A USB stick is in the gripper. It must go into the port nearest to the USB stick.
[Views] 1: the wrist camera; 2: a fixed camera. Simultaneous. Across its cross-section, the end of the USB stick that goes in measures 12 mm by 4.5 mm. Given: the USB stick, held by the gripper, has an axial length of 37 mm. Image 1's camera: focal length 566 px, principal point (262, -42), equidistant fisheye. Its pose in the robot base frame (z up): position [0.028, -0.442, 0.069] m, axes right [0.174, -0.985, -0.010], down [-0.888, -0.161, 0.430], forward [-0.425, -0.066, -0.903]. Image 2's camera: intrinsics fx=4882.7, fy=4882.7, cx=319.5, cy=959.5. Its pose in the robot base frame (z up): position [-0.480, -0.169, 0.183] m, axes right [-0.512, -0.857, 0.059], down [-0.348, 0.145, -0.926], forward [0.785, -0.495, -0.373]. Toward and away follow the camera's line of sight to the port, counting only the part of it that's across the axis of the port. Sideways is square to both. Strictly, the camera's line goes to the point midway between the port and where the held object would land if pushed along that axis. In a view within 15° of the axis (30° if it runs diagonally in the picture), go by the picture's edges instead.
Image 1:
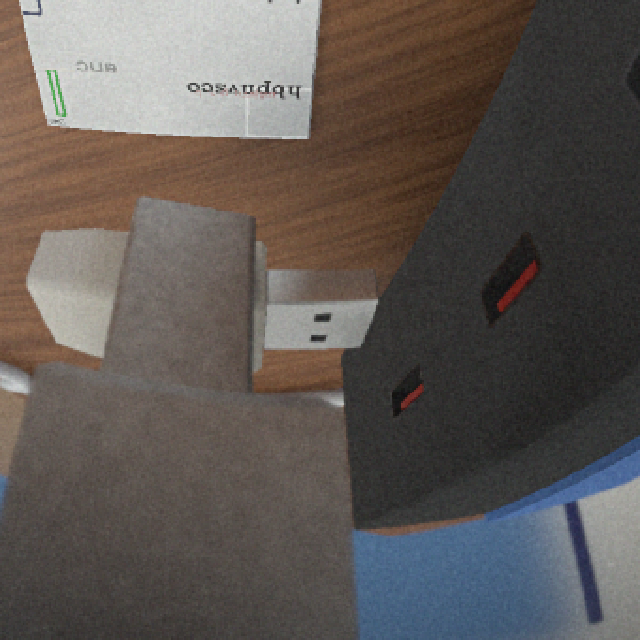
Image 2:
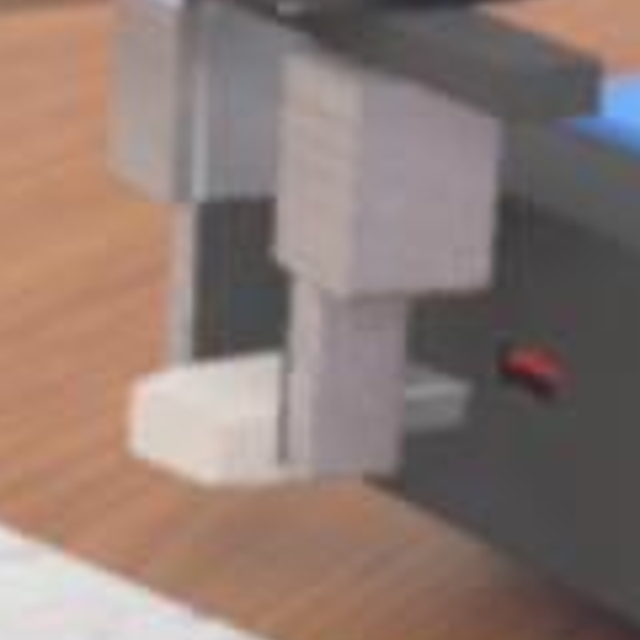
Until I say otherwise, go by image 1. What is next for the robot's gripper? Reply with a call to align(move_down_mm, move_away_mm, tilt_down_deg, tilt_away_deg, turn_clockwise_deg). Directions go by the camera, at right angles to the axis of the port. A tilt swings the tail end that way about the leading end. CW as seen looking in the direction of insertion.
align(-3.1, -4.2, -4, -7, 0)

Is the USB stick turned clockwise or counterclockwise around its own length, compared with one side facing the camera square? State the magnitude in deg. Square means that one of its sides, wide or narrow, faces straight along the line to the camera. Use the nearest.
counterclockwise, 29 degrees
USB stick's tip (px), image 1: (368, 310)
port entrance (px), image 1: (508, 282)
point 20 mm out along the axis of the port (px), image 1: (348, 283)
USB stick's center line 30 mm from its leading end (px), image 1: (106, 299)
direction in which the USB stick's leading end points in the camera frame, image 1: [1.00, 0.04, 0.00]
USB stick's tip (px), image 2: (432, 390)
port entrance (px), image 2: (525, 371)
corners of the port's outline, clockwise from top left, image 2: (497, 336), (557, 363), (554, 407), (494, 379)
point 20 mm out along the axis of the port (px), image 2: (379, 386)
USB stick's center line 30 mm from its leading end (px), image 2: (224, 425)
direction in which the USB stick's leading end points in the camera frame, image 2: [0.78, -0.20, 0.60]
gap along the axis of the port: 0.0161 m
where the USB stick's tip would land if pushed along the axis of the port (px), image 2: (550, 378)
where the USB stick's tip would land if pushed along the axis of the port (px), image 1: (491, 307)
